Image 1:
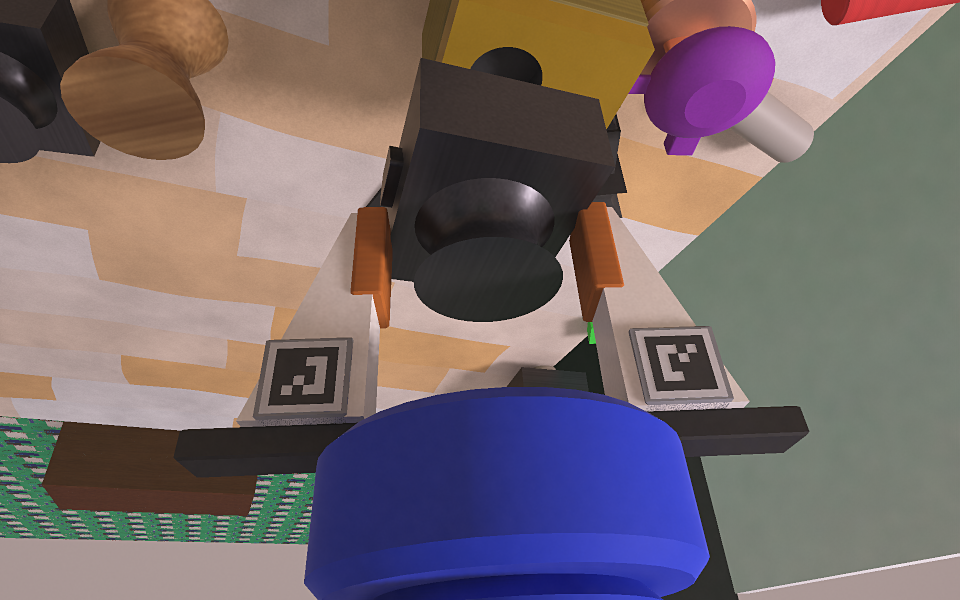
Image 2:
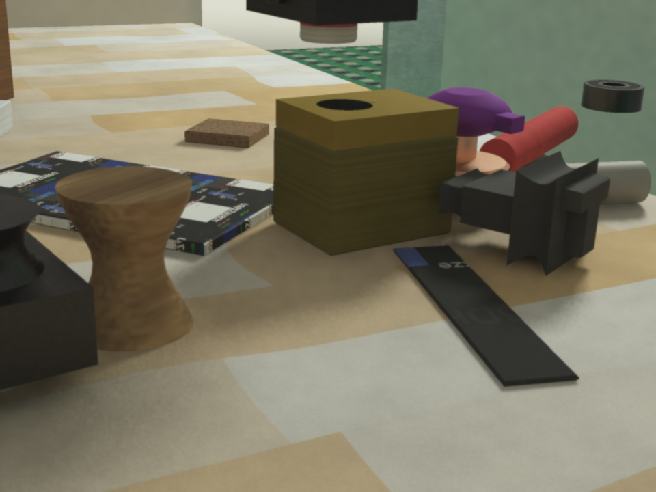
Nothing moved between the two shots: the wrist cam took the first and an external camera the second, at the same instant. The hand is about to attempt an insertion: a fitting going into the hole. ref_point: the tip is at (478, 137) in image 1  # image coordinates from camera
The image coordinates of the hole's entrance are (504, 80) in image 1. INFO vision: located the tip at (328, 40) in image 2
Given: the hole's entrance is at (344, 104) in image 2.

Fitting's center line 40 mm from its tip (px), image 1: (486, 254)
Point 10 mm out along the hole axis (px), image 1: (507, 103)
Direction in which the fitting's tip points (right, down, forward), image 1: [-0.05, -0.84, 0.54]
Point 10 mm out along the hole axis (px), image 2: (345, 79)
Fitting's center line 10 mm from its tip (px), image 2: (329, 13)
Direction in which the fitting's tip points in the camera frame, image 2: [-0.02, 0.94, 0.34]
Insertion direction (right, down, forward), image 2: [-0.03, 0.94, 0.34]
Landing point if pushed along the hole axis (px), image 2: (326, 107)
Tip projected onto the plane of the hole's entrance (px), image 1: (474, 77)
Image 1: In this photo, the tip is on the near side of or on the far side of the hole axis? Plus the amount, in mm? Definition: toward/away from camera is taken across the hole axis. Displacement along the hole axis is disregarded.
Near side, 2.3 mm
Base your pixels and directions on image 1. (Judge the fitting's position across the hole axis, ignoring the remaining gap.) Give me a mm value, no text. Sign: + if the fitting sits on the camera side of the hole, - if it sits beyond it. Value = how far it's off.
2.3
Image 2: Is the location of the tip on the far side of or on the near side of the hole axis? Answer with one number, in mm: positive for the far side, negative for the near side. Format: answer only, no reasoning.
-5.9
